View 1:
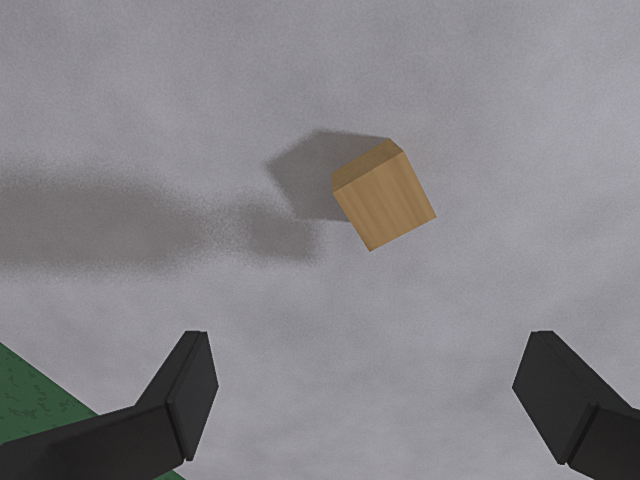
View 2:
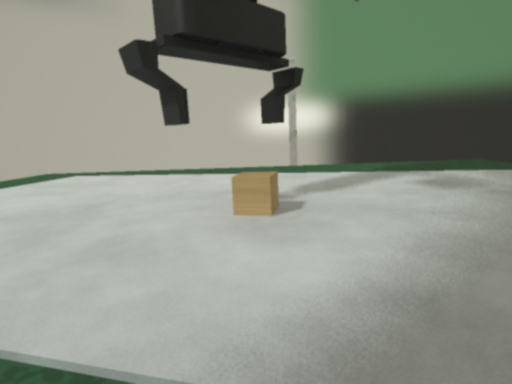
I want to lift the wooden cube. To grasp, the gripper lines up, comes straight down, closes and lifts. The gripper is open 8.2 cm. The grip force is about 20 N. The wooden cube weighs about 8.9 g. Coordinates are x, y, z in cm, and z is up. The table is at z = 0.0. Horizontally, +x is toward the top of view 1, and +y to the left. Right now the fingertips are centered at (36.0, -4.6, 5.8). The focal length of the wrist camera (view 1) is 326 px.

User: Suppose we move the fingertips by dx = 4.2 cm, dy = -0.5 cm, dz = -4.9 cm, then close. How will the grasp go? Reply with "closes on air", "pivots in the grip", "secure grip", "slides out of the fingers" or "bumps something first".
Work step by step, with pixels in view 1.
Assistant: Open fingertips: (255, 163) and (492, 160)
Their height above the table: 0.9 cm
Way in: clear.
The fingers overlap it by 1.6 cm from their tips.
Width at the pads: 2.9 cm
Once gripped, the pads press on it about 10° from head-on.
Weight: about 8.9 g
Center of mass: (379, 193), 0.8 cm horizontally from the middle of where it's gripped
The pads can hold that.
Answer: secure grip

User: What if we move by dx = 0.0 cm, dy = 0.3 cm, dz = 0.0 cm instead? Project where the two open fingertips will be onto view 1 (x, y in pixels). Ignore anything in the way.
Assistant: (202, 359) and (508, 360)

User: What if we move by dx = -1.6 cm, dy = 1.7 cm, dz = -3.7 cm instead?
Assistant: (205, 317) and (414, 316)
